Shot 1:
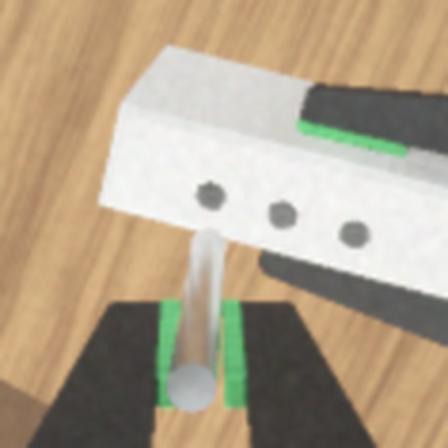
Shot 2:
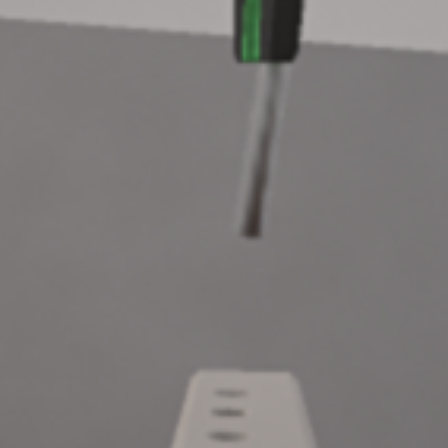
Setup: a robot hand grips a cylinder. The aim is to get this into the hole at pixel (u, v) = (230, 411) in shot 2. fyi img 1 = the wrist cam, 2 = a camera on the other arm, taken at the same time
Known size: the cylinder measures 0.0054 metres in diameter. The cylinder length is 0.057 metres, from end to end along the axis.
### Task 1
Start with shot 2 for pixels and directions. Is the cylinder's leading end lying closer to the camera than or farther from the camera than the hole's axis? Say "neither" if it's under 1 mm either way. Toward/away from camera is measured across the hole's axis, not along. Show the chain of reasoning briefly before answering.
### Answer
Shot 2: leading end at (247, 235), hole at (230, 411)
Shot 1: leading end at (208, 244), hole at (282, 215)
Let g be the gap along the axis, d the offset away from shot 2's camera, and s the offset to the right in shot 2
s ≈ 2.1 mm
In shot 2 it looks 28.9 mm out along the axis: 0.97 g + 0.24 d = 28.9
In shot 1 it looks -10.8 mm across the axis (right is positive): -0.99 d + 0.11 s = -10.8
Solving: g = 27.0 mm, d = 11.1 mm
=> Farther

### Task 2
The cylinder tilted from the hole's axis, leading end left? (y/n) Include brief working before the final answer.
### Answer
Leading end at (247, 235)
20 mm back along its center line: (266, 112)
If it were straight, that would be at (250, 111)
The difference has a component of 16.7 px right
At about 6.21 px/mm, that's 16.7 / 6.21 = 2.7 mm
Its rear end leans asin(2.7 / 20) = 8° that way, so its leading end points left
=> Yes

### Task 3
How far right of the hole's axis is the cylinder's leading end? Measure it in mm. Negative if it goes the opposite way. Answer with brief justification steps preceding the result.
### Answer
Leading end at (247, 235), hole at (230, 411)
Gap along the axis ≈ 27.0 mm
Pushed straight in, it lands at (243, 395)
Its miss has a component of 13.1 px right
Scale that way ≈ 6.15 px/mm
Offset = 13.1 / 6.15 = 2.1 mm
=> 2.1

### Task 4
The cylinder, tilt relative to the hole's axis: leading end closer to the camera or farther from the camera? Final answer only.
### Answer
Farther
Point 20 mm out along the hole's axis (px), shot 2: (232, 284)
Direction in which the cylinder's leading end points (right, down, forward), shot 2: [-0.16, 0.97, 0.19]
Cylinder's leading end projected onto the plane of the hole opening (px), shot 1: (225, 189)

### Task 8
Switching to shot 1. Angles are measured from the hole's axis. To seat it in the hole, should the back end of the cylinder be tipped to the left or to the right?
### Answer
left

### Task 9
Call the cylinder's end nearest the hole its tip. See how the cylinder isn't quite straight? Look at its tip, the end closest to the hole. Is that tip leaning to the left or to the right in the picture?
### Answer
Left
